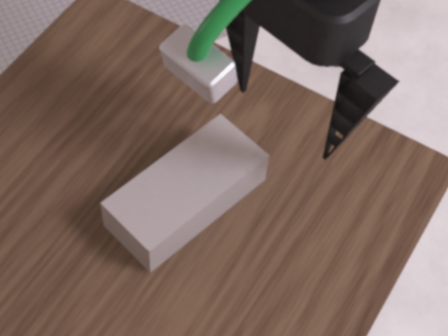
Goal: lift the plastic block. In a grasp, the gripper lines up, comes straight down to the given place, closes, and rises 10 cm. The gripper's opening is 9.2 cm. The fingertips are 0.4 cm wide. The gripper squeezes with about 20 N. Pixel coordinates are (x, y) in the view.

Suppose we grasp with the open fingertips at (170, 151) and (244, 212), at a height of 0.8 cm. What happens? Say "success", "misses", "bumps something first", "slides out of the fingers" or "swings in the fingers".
success
